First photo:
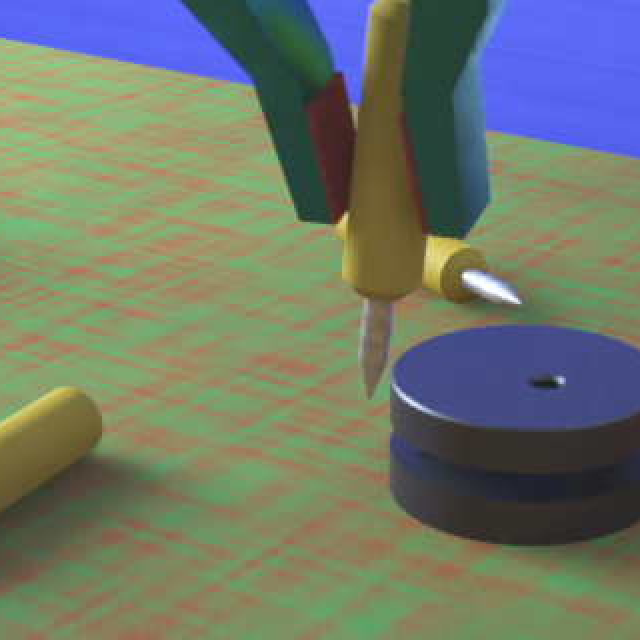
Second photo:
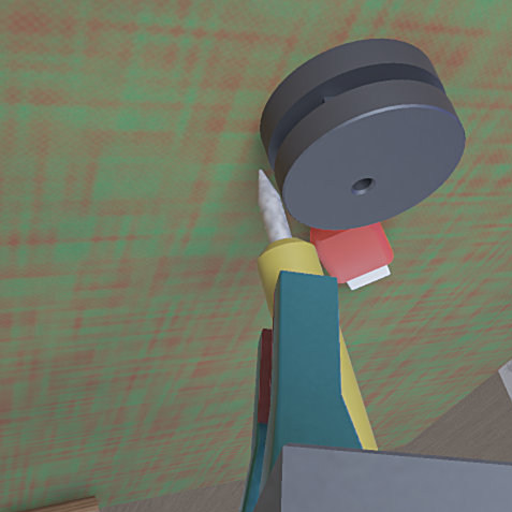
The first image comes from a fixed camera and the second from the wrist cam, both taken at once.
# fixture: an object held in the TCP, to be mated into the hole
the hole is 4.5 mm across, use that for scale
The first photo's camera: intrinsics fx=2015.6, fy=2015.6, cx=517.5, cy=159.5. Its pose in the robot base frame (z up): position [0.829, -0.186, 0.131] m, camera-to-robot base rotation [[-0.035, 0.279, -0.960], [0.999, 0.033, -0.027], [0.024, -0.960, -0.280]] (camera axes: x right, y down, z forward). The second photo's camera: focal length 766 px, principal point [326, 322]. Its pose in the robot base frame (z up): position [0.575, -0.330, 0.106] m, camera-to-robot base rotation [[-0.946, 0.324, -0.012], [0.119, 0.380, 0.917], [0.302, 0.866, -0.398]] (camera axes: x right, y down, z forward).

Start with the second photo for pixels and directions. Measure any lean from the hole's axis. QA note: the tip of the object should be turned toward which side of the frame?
Left
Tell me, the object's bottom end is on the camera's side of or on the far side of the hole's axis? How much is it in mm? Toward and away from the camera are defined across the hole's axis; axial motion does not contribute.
25.2 mm to the camera's side
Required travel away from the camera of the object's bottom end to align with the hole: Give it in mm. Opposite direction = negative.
25.2
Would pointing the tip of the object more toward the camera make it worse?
Yes
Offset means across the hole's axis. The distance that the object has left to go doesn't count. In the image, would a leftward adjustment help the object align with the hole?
No
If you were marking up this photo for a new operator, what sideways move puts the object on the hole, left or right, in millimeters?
Right, 17.9 mm
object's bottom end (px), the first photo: [368, 398]
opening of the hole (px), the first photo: [546, 381]
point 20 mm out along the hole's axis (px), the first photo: [550, 251]
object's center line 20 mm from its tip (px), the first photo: [383, 262]
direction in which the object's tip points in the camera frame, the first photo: [-0.12, 0.94, 0.32]
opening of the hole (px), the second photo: [363, 186]
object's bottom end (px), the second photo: [260, 170]
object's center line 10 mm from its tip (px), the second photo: [274, 218]
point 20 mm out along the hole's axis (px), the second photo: [394, 264]
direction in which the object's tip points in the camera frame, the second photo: [-0.28, -0.91, 0.30]
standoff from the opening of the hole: 4.7 mm
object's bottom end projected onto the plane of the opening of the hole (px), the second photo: [253, 150]
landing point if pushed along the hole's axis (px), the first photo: [368, 430]
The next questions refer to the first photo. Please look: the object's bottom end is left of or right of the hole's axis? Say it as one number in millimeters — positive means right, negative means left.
-25.0
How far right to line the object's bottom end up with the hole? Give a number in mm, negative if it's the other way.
25.0
